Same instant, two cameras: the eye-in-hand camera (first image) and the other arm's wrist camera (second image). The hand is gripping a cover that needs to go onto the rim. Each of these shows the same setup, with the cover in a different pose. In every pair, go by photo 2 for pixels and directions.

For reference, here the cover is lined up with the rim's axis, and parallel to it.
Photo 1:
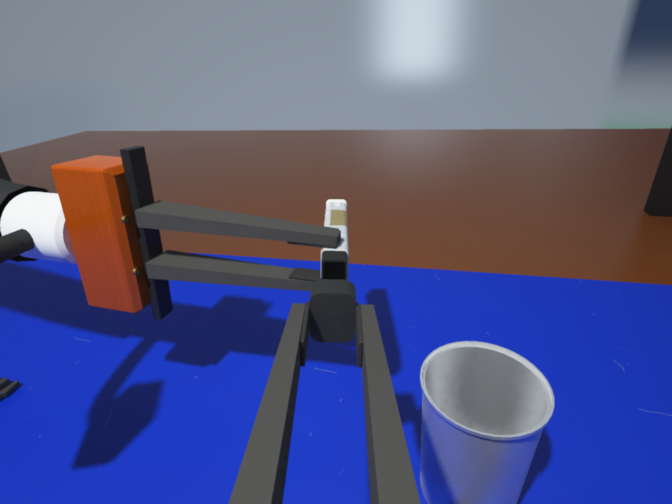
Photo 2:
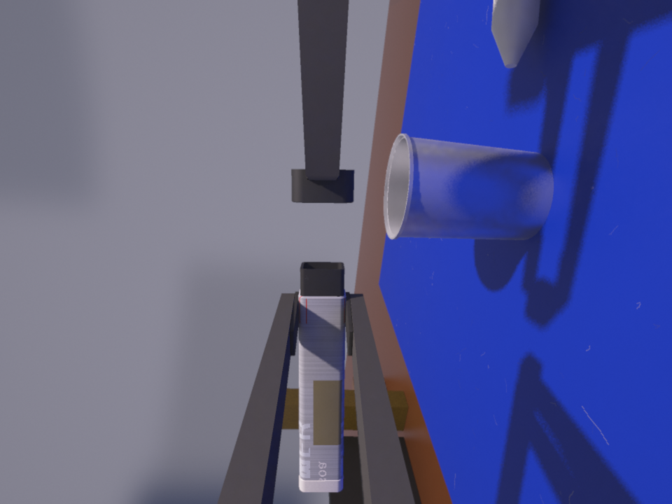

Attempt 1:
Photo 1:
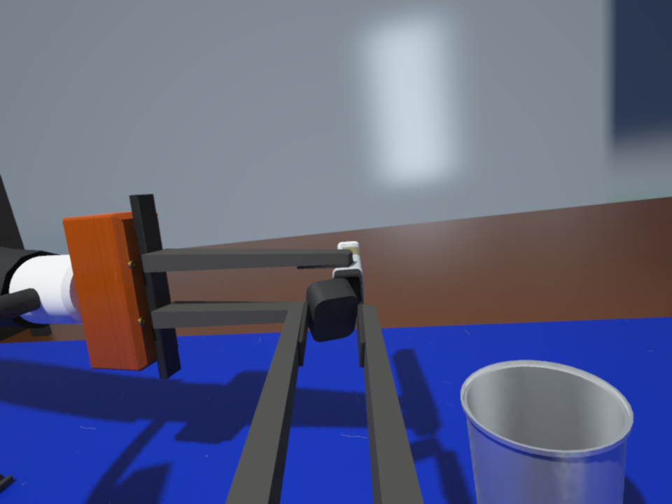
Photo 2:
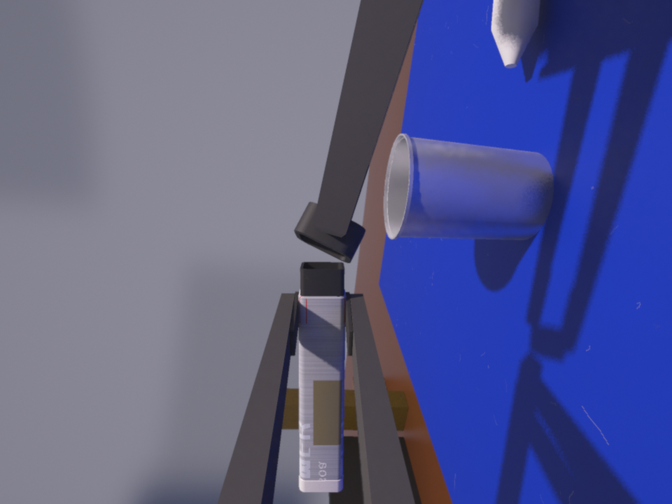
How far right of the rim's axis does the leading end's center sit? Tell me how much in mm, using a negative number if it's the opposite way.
0.0

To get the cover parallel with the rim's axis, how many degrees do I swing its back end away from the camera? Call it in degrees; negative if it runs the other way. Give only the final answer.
-20

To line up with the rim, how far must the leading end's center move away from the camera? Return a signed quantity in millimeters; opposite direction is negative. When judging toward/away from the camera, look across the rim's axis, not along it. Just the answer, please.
+10.1

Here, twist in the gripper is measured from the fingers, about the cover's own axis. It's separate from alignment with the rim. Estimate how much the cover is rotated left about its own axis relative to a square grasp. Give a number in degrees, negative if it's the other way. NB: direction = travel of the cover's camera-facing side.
+4
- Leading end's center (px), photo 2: (322, 247)
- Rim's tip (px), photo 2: (322, 265)

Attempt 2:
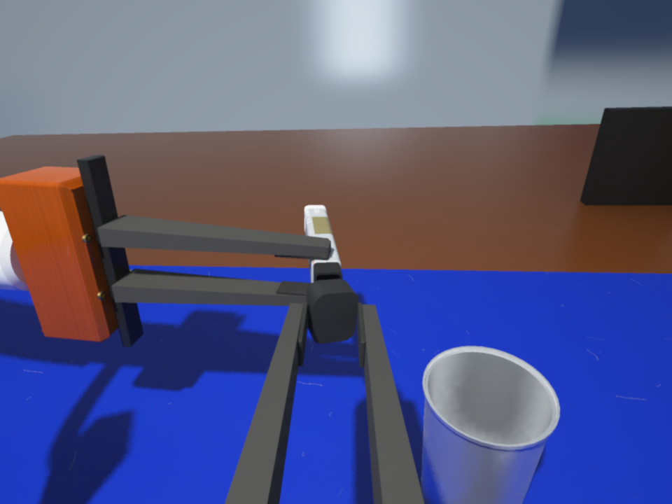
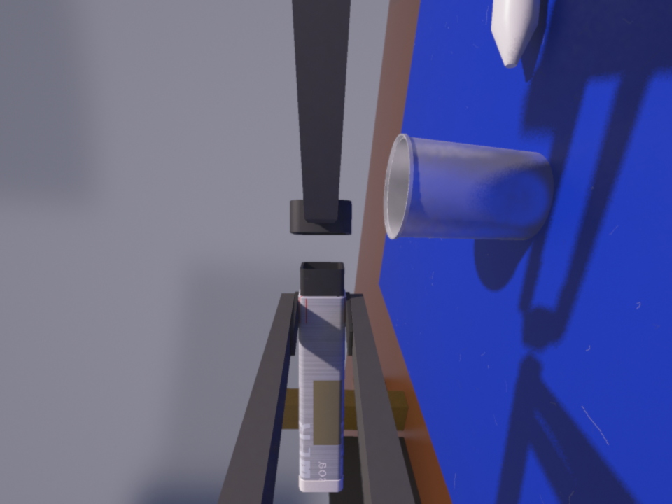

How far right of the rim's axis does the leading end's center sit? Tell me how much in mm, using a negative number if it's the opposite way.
-0.5

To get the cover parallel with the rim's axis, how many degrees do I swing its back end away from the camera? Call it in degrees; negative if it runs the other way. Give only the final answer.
-13

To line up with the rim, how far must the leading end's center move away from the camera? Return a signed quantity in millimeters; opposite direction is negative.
+2.2

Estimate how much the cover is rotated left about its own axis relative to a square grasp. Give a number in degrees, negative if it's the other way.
+5
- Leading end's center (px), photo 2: (321, 233)
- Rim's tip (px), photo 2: (322, 265)

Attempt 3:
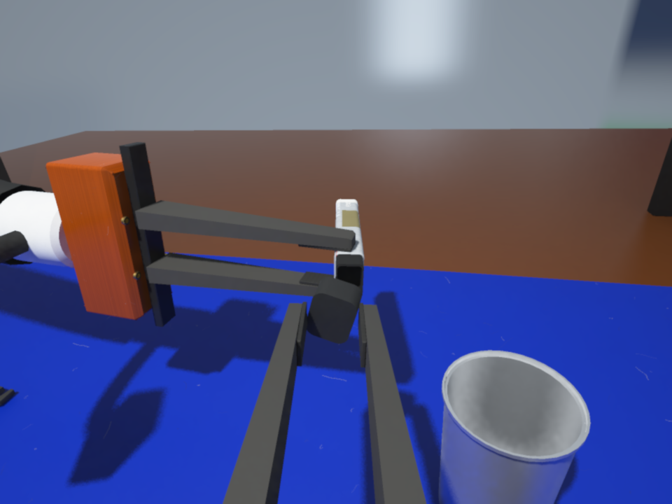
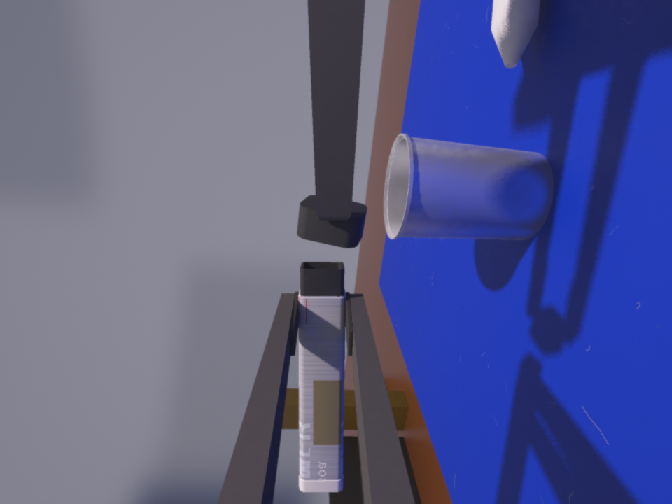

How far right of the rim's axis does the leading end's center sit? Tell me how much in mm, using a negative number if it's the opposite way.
+3.1

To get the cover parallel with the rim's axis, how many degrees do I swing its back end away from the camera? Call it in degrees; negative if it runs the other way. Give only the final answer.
+13

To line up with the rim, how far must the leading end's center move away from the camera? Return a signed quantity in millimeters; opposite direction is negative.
+5.8

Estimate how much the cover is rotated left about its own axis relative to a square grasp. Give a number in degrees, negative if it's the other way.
+13
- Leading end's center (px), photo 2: (330, 235)
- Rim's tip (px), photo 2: (322, 265)

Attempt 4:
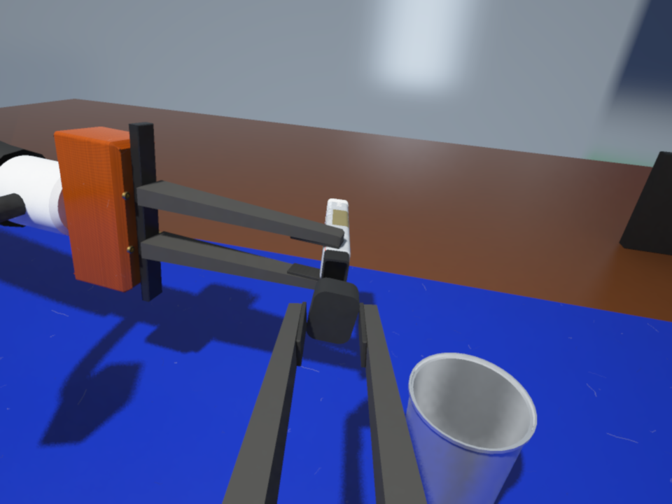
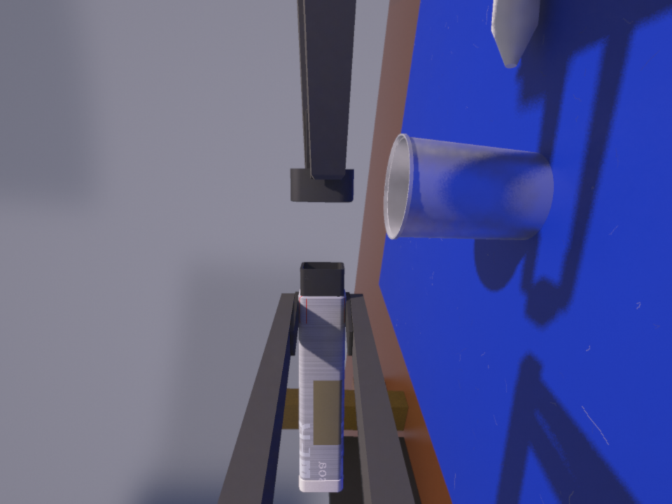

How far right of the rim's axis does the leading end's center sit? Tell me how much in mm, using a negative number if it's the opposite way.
0.0

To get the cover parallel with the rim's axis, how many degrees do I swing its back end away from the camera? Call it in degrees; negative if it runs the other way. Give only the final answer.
0

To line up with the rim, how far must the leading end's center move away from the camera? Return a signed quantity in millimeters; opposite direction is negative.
+0.2

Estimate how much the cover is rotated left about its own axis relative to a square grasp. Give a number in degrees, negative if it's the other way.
+13
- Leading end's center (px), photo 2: (322, 200)
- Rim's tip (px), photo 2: (322, 265)
